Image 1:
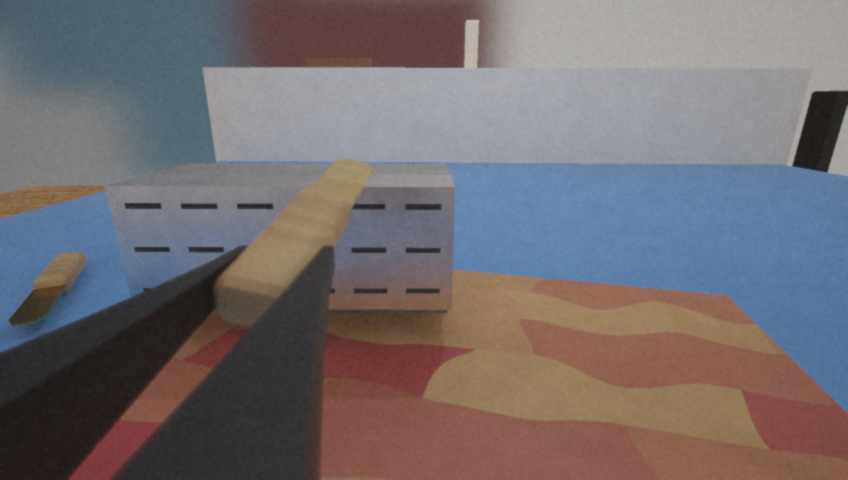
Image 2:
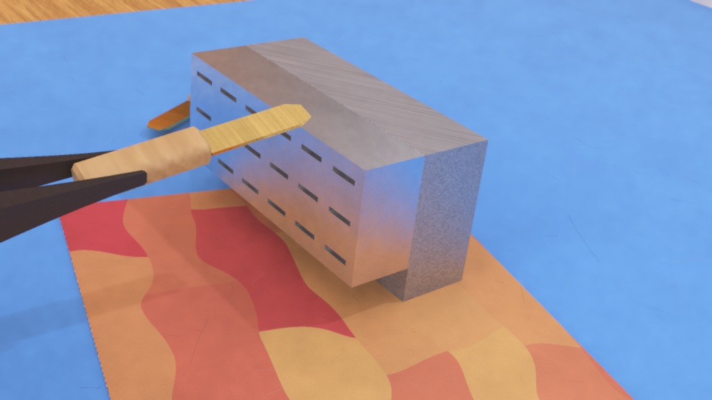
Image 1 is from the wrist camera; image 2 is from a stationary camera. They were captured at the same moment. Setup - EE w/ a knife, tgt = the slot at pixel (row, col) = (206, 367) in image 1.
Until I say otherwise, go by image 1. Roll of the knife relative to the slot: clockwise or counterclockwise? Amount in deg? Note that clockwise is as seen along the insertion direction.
clockwise, 12°
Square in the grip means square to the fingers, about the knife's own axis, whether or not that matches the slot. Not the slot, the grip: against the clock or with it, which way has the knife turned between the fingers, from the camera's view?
with
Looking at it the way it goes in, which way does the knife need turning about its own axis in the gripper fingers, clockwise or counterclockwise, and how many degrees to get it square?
12° counterclockwise
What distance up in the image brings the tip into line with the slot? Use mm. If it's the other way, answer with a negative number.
-24
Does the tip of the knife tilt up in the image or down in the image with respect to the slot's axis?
up
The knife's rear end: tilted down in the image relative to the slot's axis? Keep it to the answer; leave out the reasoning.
yes
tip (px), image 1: (357, 161)
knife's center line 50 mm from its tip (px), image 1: (331, 197)
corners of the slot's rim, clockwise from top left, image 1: (348, 203), (385, 204), (385, 209), (349, 209)
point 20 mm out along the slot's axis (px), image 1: (361, 216)
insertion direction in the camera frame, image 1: [0.00, -0.31, 0.95]
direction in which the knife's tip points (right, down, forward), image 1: [0.07, -0.45, 0.89]
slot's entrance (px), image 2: (311, 153)
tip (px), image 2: (305, 111)
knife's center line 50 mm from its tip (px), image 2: (221, 138)
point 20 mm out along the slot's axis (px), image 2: (280, 160)
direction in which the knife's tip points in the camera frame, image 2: [0.84, -0.32, 0.44]
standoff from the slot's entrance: 3 mm
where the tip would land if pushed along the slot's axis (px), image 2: (311, 110)
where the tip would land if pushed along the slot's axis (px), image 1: (358, 161)
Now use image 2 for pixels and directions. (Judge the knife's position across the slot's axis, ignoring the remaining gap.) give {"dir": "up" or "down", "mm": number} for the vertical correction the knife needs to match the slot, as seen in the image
{"dir": "down", "mm": 23}
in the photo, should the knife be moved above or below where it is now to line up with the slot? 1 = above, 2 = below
2
